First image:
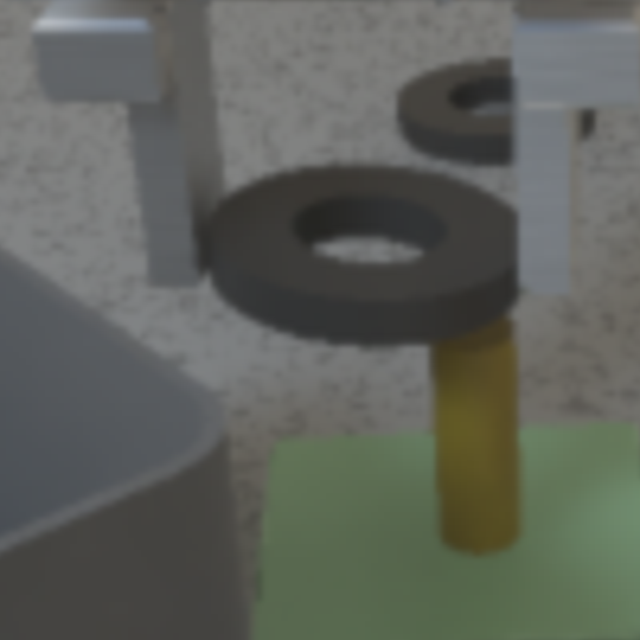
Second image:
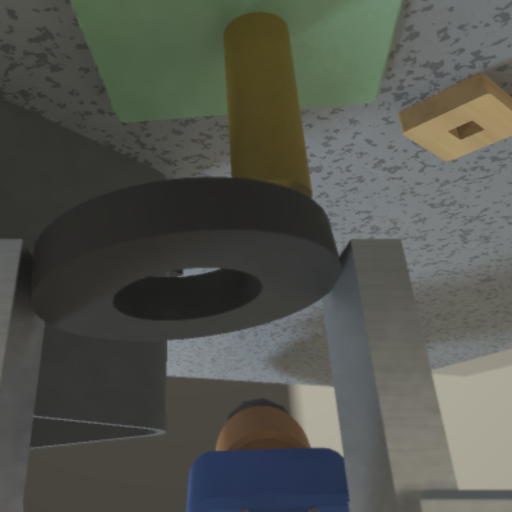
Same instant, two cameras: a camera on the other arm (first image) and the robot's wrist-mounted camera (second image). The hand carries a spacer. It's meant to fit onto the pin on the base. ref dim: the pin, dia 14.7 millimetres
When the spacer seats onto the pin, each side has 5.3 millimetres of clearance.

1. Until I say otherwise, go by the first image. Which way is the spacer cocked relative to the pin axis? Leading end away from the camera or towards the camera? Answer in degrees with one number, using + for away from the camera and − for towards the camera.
-1
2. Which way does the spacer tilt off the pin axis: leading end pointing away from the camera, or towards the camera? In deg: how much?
1° towards
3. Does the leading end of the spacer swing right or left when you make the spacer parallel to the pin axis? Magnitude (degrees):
6° right
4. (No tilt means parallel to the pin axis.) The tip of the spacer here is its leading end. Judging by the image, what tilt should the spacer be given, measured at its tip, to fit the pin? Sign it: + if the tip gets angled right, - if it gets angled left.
6°
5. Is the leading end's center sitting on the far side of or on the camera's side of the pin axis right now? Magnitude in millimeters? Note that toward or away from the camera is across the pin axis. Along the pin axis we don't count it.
2.6 mm to the far side
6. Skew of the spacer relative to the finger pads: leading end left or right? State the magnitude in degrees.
Can't tell exactly from this view: probably between 12° left and 18° right. I'd look again from closer, or from another side.
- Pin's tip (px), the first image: (471,328)
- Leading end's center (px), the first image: (367,273)
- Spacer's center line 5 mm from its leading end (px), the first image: (368,245)
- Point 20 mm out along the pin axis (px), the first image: (467,220)
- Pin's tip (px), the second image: (272,198)
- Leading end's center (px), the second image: (182,250)
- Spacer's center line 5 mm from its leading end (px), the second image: (185,277)
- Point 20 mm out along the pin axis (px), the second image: (283,306)
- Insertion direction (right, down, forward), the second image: [0.00, -0.84, 0.55]
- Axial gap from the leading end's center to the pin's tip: 10.2 mm
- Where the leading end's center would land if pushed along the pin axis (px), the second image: (182,198)
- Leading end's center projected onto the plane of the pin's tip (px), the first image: (371,327)
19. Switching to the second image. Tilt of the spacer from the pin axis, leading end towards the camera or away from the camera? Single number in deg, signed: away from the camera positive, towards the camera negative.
1
